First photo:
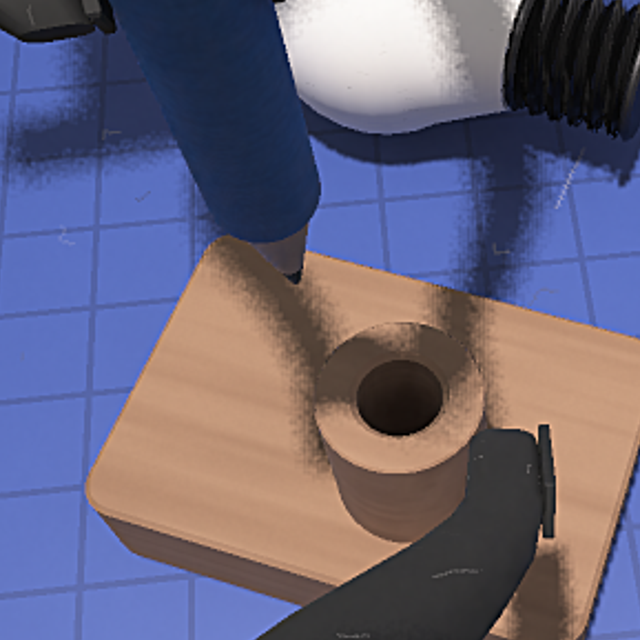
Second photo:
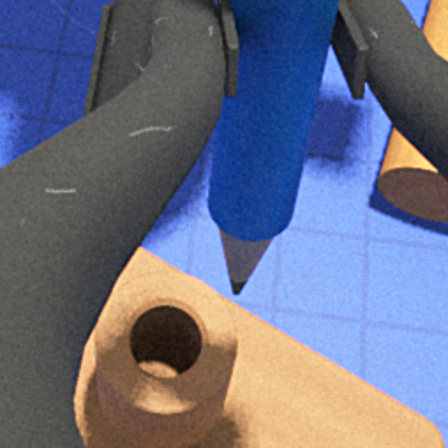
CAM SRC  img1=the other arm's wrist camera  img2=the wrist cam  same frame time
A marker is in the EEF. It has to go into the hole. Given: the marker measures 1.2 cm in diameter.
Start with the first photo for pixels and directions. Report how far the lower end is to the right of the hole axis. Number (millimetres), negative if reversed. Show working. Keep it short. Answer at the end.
Lower end at (296, 279), hole at (399, 394)
Gap along the axis ≈ 29.3 mm
Pushed straight in, it lands at (329, 395)
Its miss has a component of 68.3 px left
Scale that way ≈ 6.84 px/mm
Offset = 68.3 / 6.84 = 10.0 mm
Answer: -10.0
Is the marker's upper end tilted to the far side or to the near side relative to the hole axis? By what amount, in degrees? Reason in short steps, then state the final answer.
If it were straight, the marker would be seen about 36° from end-on
It's seen about 25° from end-on
Its upper end leans 36 - 25 = 11° to the near side, so its lower end points to the far side
Answer: near side, 11 degrees
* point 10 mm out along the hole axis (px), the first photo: (393, 358)
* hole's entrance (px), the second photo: (165, 338)
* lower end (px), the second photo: (236, 292)
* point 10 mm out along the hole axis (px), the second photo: (167, 319)
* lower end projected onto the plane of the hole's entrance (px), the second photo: (223, 352)
